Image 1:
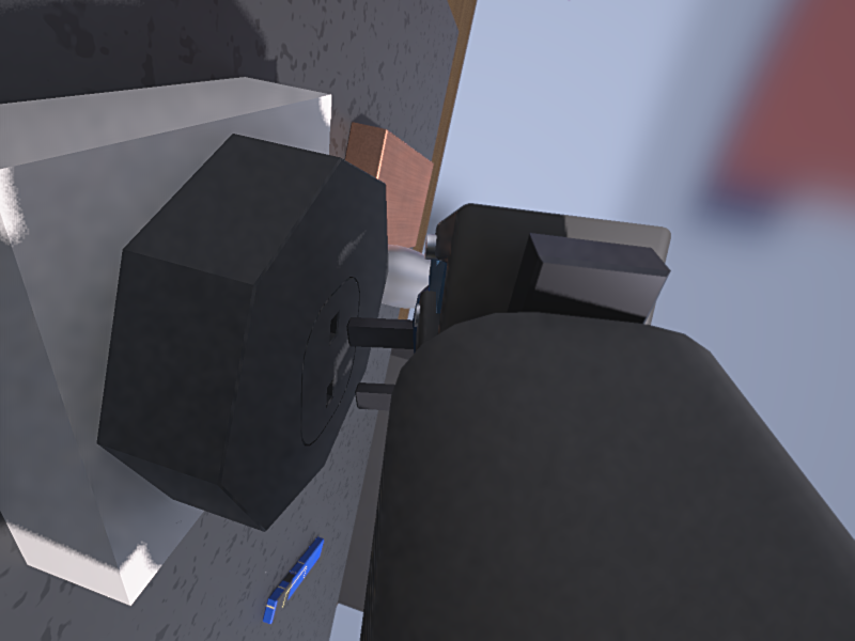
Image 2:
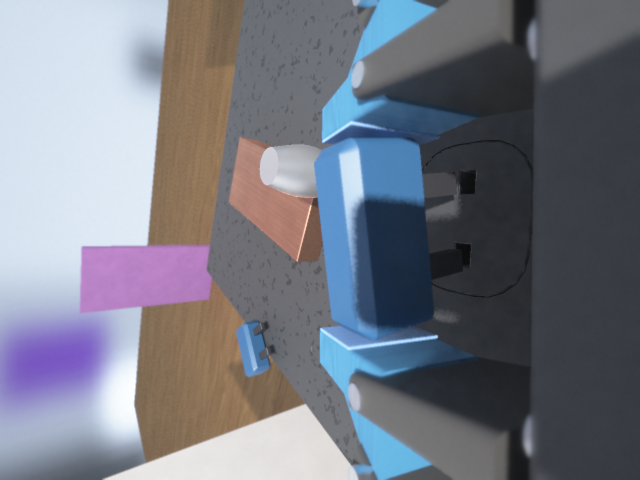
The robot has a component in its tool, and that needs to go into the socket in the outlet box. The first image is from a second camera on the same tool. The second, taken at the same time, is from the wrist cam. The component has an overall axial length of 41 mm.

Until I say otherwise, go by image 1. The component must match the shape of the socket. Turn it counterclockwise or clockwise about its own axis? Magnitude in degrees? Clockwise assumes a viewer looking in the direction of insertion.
3° clockwise
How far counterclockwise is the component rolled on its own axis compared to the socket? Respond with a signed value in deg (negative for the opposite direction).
3
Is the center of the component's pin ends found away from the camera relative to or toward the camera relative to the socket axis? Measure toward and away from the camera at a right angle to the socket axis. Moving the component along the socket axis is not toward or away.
toward
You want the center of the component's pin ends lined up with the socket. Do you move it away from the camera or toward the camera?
away
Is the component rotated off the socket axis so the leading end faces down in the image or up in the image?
down
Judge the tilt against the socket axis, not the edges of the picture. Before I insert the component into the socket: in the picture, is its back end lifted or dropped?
Lifted
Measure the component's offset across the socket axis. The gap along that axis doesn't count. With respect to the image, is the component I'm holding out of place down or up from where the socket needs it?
up
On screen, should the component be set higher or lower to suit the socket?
lower
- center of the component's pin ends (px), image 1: (353, 365)
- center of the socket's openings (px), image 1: (332, 361)
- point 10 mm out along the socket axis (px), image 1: (367, 371)
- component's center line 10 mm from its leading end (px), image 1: (390, 367)
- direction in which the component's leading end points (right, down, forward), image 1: [-0.99, -0.04, 0.10]
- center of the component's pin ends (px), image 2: (454, 222)
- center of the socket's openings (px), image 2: (464, 218)
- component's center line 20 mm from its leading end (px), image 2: (402, 231)
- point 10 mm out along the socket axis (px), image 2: (446, 217)
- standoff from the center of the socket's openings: 6.1 mm
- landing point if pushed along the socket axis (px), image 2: (465, 222)
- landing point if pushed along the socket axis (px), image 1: (332, 359)
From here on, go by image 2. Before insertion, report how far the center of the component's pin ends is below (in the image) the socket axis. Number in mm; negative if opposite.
1.1
